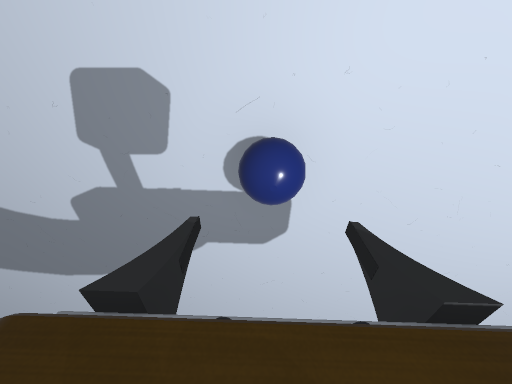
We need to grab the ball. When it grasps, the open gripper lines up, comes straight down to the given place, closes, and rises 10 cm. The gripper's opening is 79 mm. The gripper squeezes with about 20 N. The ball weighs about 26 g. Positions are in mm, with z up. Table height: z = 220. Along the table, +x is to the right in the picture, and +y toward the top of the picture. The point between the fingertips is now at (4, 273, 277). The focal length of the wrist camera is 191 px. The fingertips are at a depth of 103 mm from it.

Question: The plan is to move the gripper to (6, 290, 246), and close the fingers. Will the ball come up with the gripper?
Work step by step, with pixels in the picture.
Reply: Open fingertips: (211, 168) and (336, 172)
Their height above the table: 26 mm
Way in: clear.
The fingers overlap it by 18 mm from their tips.
Width at the pads: 42 mm
Once gripped, the pads press on it about 10° from head-on.
Weight: about 26 g
Center of mass: (271, 171), 3 mm horizontally from the middle of where it's gripped
The pads can hold that.
Answer: Yes
